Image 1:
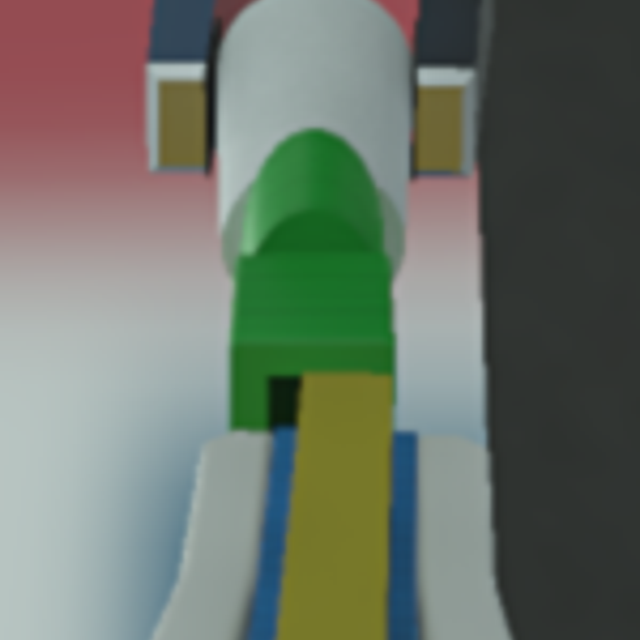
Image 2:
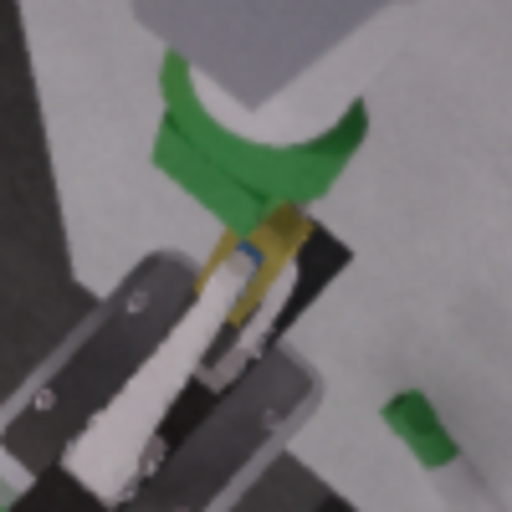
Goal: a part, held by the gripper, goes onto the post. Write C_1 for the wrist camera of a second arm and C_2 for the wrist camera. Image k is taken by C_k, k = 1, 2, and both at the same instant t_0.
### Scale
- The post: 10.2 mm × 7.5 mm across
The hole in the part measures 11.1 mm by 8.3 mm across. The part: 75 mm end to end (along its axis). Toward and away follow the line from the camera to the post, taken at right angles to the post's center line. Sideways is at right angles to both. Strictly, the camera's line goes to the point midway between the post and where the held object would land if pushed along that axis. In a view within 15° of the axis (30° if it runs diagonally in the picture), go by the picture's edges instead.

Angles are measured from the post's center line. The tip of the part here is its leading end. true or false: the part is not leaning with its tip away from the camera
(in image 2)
false
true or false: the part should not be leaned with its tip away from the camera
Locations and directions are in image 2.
true
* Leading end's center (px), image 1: [311, 427]
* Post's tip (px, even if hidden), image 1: [348, 415]
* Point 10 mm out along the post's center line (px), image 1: [352, 350]
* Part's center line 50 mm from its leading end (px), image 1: [314, 168]
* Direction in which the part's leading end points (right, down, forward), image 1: [0.05, 0.30, -0.95]
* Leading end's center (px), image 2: [230, 164]
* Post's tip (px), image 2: [276, 215]
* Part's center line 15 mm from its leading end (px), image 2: [247, 125]
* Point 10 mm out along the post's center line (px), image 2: [291, 191]
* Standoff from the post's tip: 1.11 cm
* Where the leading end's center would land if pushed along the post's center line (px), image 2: [216, 193]
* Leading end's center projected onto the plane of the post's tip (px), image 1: [304, 503]
